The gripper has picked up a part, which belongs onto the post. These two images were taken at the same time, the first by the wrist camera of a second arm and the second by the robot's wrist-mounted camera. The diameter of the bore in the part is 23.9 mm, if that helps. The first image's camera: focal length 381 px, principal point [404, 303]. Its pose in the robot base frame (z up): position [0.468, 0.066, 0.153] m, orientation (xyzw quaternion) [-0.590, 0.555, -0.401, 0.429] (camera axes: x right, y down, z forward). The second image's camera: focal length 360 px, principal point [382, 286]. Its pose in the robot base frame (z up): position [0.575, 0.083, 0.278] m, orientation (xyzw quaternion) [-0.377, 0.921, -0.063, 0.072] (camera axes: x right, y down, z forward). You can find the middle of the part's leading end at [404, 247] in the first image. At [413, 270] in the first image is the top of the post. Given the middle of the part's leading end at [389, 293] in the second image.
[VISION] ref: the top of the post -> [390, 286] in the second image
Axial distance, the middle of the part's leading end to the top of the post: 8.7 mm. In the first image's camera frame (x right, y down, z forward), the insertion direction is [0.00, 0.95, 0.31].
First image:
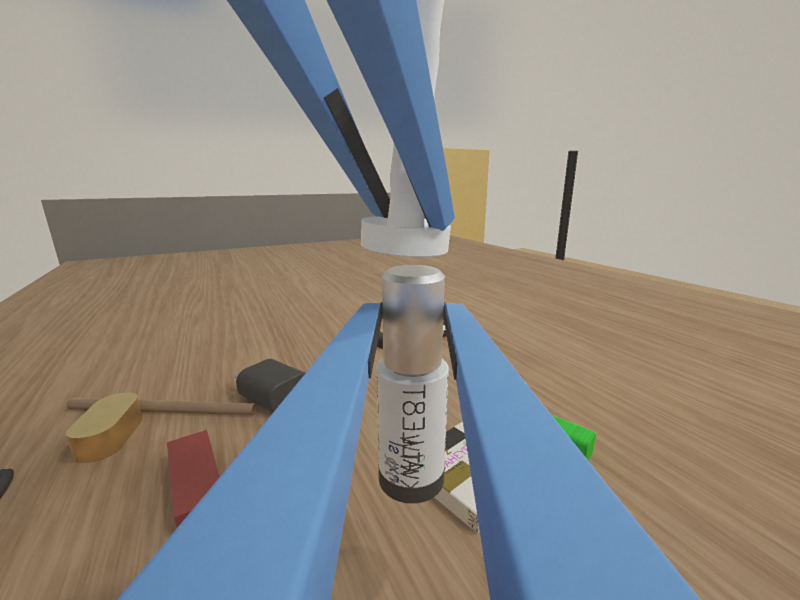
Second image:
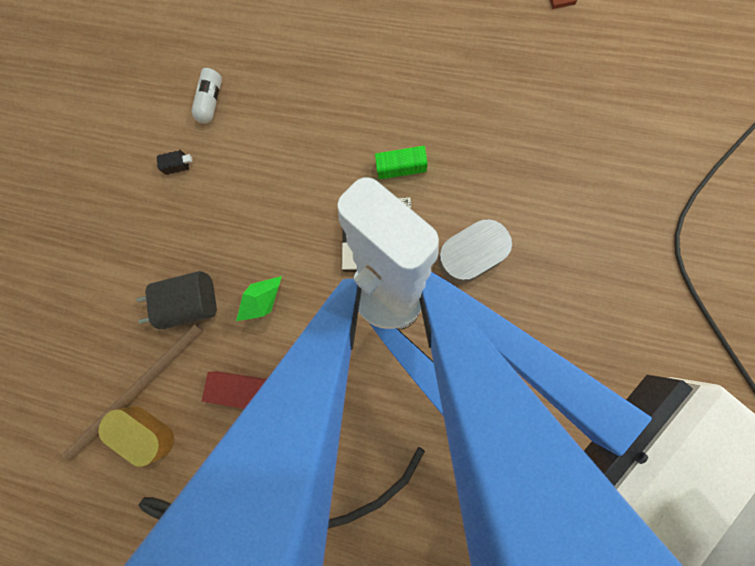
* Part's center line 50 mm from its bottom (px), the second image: [388, 257]
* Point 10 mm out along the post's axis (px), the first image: [413, 242]
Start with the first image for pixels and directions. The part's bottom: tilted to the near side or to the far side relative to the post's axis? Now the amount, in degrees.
Far side, 1°
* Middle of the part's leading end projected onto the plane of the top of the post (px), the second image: [390, 296]
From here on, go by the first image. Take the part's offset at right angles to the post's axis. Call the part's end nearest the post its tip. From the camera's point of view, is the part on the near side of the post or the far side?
The near side.
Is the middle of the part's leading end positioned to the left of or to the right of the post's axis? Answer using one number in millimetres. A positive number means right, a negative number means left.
-3.1
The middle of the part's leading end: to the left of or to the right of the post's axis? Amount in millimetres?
Left, 3.1 mm
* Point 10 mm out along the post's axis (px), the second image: [388, 282]
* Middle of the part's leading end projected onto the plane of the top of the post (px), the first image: [404, 272]
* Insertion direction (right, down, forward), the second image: [0.08, 0.17, 0.98]
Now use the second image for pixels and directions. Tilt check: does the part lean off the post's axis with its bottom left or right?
Left
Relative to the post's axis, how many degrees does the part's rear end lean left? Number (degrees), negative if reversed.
-3
